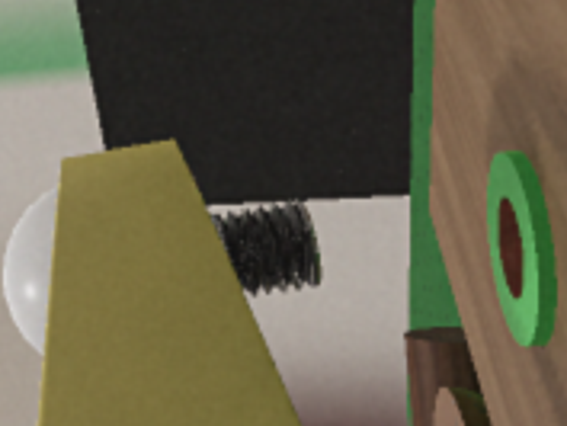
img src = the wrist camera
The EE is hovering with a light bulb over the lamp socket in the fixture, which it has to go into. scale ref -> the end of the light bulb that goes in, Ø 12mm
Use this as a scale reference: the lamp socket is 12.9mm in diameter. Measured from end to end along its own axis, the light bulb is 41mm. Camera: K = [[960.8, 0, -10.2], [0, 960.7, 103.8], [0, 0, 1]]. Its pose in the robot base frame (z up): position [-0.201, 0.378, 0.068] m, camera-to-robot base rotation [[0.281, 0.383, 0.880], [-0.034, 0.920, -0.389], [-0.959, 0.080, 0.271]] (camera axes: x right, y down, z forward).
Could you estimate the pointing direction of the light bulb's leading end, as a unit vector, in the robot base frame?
[0.10, -0.15, -0.98]
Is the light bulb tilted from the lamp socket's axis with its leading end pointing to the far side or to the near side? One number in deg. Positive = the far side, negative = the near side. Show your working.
If it were straight, the light bulb would be seen about 88° from end-on
It's seen about 80° from end-on
Its rear end leans 88 - 80 = 8° to the near side, so its leading end points to the far side
=> +8
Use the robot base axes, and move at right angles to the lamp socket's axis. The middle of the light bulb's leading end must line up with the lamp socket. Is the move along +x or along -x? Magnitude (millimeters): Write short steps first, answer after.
Move toward the bottom of the picture ≈ 1.5 mm, along [0.25, 0.97, 0.00]
Move to the far side ≈ 1.3 mm, along [0.97, -0.25, 0.00]
x: 1.5 × 0.25 + 1.3 × 0.97 = 1.6 mm
=> 1.6 mm +x
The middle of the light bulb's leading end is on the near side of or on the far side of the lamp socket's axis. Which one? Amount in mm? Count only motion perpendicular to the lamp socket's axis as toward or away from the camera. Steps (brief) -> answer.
Leading end at (309, 243), lamp socket at (510, 247)
Gap along the axis ≈ 23.9 mm
Pushed straight in, it lands at (511, 235)
Its miss has a component of 2.4 px to the near side
Scale that way ≈ 1.87 px/mm
Offset = 2.4 / 1.87 = 1.3 mm
=> 1.3 mm to the near side
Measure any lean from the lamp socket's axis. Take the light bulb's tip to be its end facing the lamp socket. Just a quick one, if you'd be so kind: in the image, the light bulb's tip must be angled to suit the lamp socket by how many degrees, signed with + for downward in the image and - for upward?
+7°
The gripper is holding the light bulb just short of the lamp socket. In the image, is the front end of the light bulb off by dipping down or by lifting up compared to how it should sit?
up
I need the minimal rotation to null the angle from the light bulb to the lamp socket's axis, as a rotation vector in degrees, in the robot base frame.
[8, 6, 0]
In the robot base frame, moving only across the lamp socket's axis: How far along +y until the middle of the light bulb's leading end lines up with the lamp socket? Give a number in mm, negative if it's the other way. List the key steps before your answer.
Move toward the bottom of the picture ≈ 1.5 mm, along [0.25, 0.97, 0.00]
Move to the far side ≈ 1.3 mm, along [0.97, -0.25, 0.00]
y: 1.5 × 0.97 + 1.3 × -0.25 = 1.1 mm
=> +1.1
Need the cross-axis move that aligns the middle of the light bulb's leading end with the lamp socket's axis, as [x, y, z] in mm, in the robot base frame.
[1.6, 1.2, 0.0]
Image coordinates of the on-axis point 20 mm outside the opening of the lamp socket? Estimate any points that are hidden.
(342, 253)
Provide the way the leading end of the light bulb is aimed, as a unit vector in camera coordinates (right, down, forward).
[0.98, -0.17, -0.12]
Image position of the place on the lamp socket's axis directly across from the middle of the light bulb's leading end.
(310, 254)
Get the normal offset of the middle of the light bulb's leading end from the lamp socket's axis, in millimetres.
2.0
